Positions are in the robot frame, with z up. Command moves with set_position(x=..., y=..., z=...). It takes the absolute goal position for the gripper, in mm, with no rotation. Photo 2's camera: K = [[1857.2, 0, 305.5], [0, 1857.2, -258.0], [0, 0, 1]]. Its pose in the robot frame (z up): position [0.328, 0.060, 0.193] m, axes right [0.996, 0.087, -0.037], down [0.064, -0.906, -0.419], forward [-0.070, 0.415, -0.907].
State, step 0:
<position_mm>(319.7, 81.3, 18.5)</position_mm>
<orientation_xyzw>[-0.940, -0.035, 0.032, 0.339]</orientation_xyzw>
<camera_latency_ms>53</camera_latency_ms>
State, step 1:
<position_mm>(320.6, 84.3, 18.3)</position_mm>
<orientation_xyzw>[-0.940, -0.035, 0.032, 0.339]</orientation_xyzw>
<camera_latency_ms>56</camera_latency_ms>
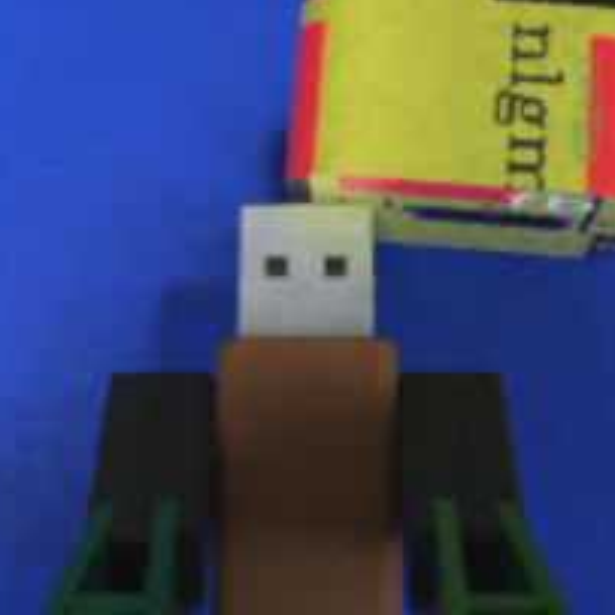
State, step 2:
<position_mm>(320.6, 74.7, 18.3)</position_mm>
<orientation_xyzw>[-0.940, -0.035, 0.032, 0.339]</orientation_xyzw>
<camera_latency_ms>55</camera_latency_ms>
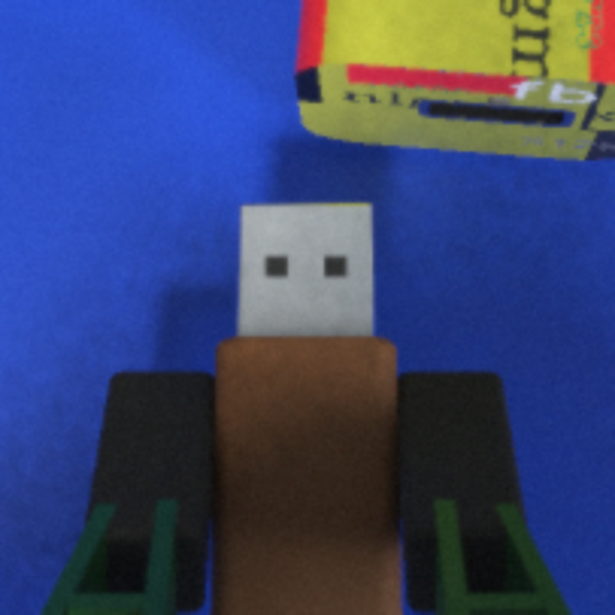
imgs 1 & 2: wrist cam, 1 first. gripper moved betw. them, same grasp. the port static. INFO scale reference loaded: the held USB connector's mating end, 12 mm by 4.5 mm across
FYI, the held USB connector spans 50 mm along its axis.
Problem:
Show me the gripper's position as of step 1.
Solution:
(320.6, 84.3, 18.3)
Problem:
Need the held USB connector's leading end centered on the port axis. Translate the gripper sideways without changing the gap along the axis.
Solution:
set_position(x=337.6, y=74.7, z=17.3)
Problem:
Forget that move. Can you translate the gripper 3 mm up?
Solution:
set_position(x=320.6, y=74.7, z=21.3)
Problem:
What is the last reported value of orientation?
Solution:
[-0.940, -0.035, 0.032, 0.339]
